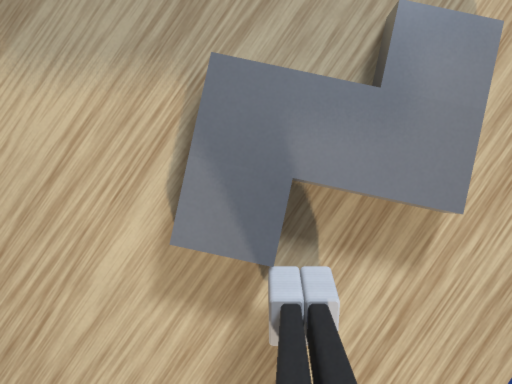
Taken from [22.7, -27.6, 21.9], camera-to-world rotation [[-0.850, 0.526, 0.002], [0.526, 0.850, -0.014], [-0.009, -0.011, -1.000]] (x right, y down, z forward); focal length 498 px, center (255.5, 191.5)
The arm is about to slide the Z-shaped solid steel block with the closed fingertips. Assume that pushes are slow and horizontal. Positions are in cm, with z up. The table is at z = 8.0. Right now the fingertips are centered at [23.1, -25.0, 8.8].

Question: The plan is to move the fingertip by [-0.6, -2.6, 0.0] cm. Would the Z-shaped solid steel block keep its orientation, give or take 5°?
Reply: No

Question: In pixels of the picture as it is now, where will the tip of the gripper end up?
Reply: [266, 189]

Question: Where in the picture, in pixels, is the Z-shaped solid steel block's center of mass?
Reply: [332, 135]

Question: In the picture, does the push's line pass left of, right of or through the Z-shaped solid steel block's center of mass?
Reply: Left of it
